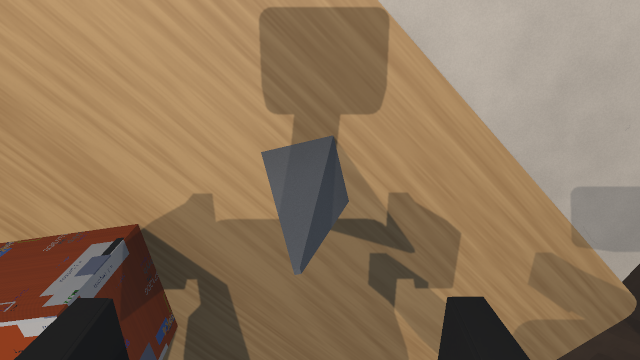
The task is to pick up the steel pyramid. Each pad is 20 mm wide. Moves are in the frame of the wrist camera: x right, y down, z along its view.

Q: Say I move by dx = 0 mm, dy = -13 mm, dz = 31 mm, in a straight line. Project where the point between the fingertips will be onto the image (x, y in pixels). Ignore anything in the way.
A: (291, 252)

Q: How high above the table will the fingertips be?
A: 84 mm

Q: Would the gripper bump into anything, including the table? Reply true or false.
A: false

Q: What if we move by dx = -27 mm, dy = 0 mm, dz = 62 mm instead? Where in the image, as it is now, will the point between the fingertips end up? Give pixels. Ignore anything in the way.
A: (229, 270)

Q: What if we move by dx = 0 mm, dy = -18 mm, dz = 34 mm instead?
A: (292, 236)
